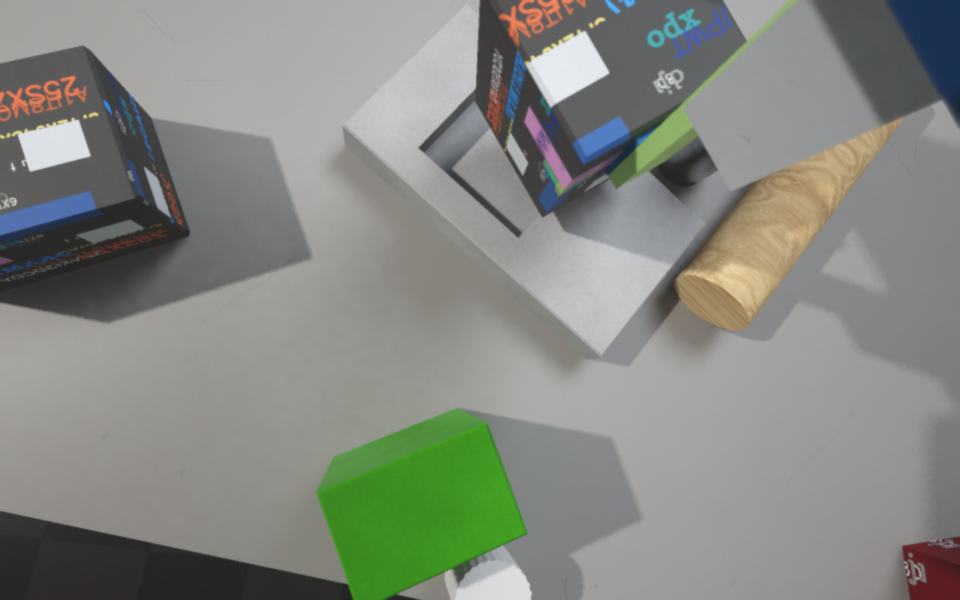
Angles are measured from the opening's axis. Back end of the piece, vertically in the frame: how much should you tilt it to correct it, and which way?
5°, up
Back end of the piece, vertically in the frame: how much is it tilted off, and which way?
5°, down
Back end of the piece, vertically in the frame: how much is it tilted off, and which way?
5°, down
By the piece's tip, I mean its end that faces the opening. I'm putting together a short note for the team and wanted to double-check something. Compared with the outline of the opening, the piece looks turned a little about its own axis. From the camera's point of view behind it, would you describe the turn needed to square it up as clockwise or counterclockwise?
Counterclockwise
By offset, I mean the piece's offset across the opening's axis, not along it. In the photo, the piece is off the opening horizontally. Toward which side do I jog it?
The left side
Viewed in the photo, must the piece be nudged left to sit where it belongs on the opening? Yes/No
Yes
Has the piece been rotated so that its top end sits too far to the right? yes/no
no
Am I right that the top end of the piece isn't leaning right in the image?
Yes
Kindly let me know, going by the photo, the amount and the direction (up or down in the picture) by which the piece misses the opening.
Up, 1.9 mm
